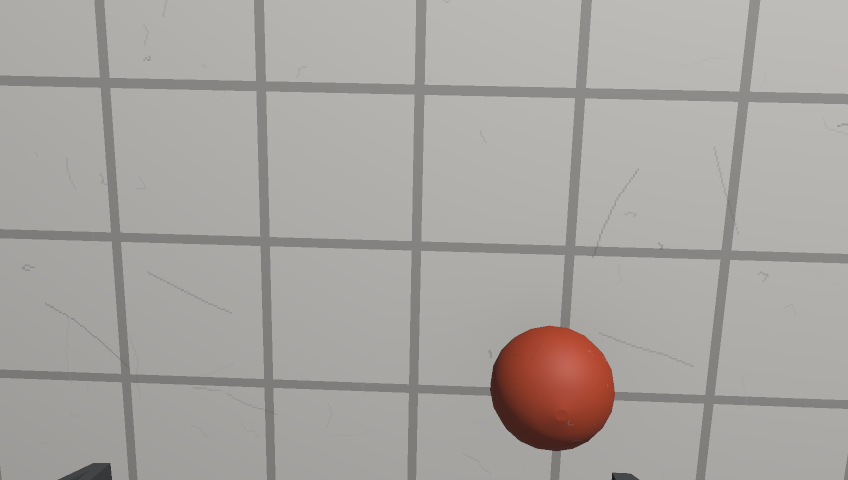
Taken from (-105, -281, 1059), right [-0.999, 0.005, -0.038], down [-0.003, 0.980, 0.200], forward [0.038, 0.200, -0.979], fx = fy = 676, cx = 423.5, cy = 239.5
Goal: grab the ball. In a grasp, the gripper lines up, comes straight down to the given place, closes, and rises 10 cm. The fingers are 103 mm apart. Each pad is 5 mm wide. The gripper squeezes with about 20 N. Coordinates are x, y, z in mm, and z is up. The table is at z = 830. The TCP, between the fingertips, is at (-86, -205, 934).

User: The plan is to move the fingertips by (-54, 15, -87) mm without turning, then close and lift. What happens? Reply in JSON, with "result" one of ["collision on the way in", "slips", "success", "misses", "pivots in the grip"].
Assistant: {"result": "success"}

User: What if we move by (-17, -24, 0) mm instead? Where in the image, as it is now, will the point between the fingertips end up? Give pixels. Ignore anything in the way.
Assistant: (438, 372)

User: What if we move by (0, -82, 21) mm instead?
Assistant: (326, 61)
